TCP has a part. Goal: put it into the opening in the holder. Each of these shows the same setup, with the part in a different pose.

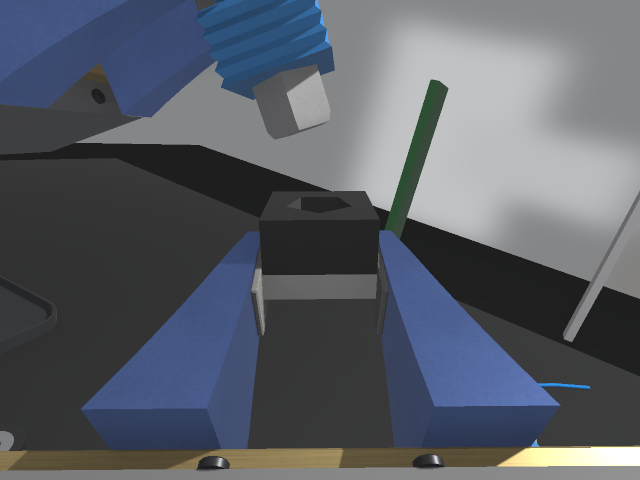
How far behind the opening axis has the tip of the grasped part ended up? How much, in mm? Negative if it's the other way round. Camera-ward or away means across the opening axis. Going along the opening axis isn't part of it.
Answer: 2.6
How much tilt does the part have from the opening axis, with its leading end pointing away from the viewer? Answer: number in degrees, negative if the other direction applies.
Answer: -6
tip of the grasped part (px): (302, 130)
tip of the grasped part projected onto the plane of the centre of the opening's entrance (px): (304, 201)
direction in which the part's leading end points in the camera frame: [0.31, 0.92, 0.24]

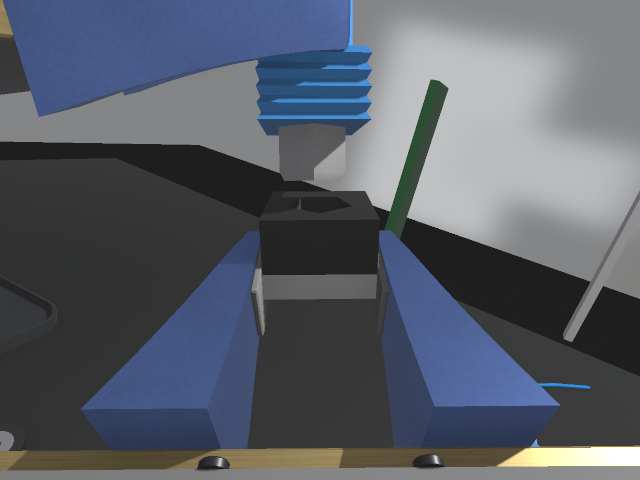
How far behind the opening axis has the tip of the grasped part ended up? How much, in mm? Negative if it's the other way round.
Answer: -0.4
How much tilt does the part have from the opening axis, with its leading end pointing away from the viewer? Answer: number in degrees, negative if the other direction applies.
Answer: -12
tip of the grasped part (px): (312, 180)
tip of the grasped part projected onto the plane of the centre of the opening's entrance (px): (312, 204)
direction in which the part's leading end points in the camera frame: [0.01, 0.99, 0.16]

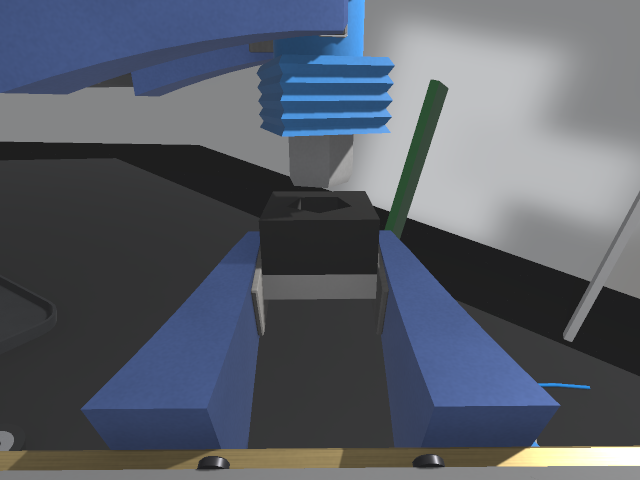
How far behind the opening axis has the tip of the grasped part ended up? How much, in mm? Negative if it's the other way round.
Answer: 0.0
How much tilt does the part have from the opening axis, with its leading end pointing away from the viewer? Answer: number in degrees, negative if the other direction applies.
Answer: 0
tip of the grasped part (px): (318, 182)
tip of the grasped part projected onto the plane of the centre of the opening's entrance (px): (319, 203)
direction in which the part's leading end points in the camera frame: [0.01, 0.94, 0.35]

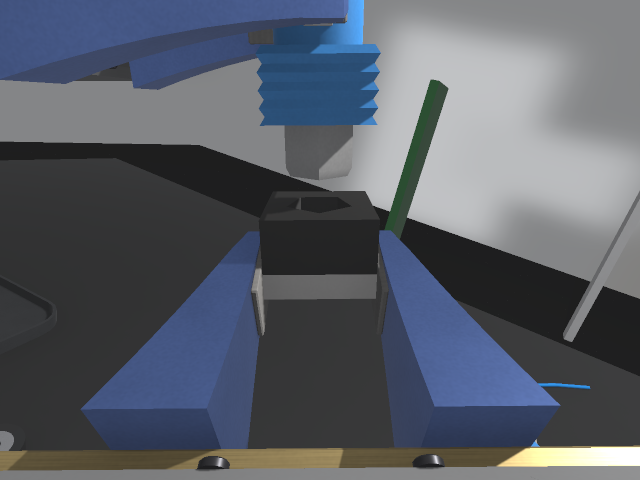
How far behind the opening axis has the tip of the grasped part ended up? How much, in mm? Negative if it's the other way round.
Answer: 0.0
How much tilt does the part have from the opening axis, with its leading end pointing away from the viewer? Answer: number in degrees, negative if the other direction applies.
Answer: 0
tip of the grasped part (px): (319, 174)
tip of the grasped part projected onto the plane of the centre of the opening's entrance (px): (319, 203)
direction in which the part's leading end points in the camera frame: [0.01, 0.94, 0.35]

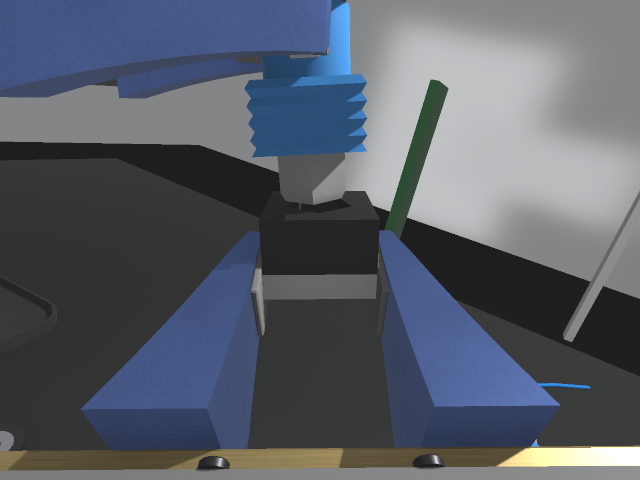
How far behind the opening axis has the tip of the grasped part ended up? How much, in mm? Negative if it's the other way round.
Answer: -0.8
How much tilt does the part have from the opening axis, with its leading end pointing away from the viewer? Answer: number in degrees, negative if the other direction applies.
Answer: 0
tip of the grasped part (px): (313, 197)
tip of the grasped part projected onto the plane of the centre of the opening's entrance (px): (313, 204)
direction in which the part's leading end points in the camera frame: [0.05, 0.94, 0.35]

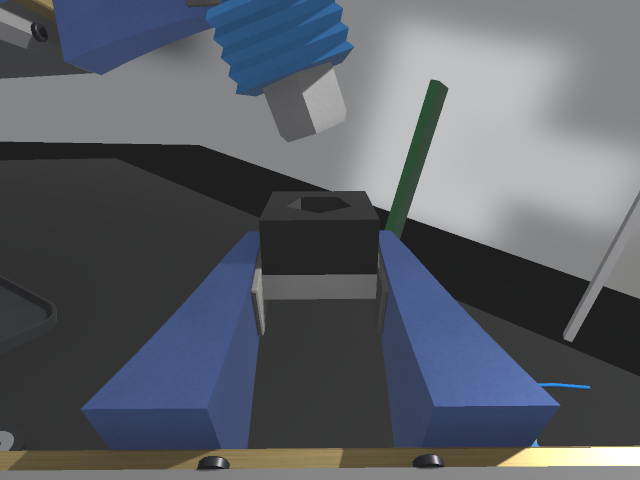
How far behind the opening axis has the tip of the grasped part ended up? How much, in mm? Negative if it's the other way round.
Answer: -2.6
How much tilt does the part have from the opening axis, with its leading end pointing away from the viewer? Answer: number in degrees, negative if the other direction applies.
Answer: 0
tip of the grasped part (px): (316, 131)
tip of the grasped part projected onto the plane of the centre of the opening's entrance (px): (316, 206)
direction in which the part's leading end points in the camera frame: [0.34, 0.88, 0.33]

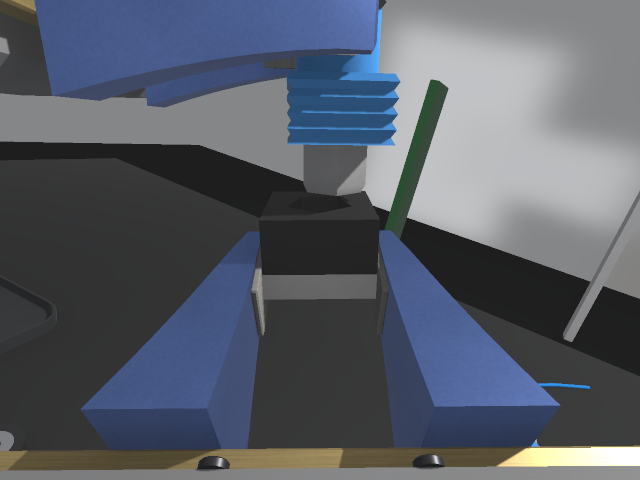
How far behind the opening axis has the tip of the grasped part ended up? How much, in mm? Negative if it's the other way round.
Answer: 4.9
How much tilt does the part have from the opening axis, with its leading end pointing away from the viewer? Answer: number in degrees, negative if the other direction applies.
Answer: -3
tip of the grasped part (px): (333, 190)
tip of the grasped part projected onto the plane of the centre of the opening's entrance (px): (333, 199)
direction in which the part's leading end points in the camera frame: [-0.02, 0.95, 0.31]

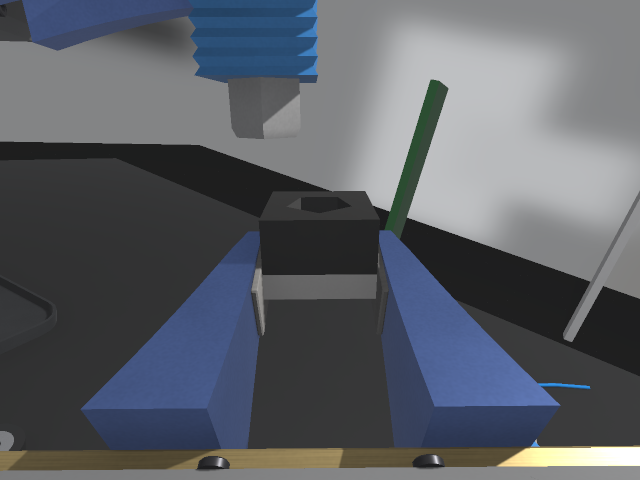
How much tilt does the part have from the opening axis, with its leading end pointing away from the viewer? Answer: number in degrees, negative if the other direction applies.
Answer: -1
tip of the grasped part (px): (267, 136)
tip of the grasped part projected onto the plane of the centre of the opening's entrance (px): (271, 204)
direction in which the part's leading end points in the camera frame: [0.01, 0.94, 0.34]
